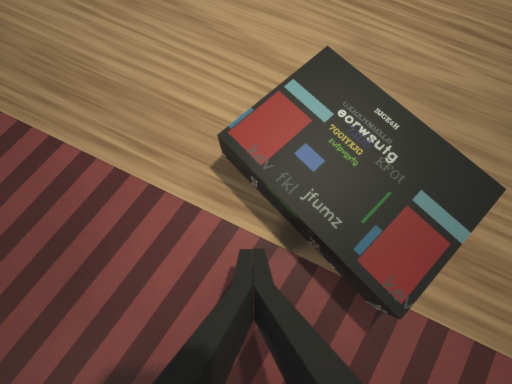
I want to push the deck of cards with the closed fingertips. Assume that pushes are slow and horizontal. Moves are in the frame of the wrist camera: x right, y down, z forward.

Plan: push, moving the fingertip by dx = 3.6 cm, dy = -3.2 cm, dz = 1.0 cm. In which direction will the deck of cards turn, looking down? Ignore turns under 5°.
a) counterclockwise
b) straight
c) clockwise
b
